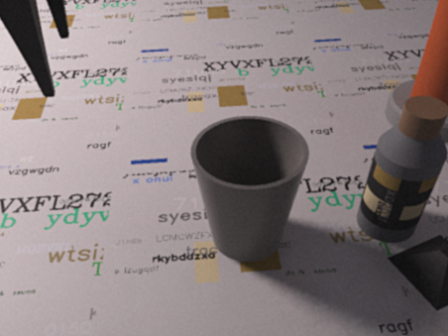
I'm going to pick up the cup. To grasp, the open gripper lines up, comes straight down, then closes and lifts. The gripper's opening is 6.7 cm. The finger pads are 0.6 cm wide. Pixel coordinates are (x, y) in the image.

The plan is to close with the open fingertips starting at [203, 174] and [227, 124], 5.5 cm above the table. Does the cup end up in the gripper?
No.
